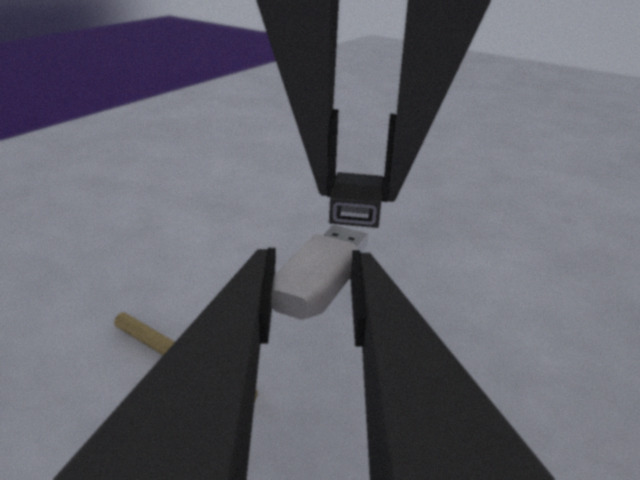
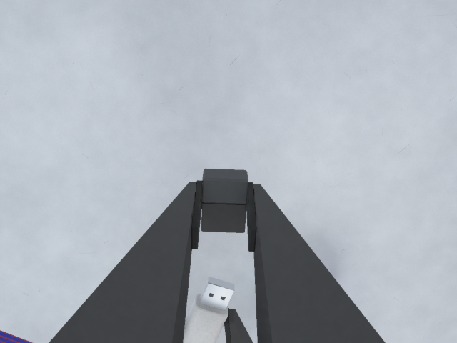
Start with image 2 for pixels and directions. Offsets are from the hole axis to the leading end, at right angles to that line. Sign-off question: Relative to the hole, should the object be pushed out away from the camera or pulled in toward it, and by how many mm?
Out away from the camera, 5.1 mm
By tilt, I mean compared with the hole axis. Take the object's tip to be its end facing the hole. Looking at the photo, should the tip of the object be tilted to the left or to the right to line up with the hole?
To the left.
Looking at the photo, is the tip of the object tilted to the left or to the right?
To the right.
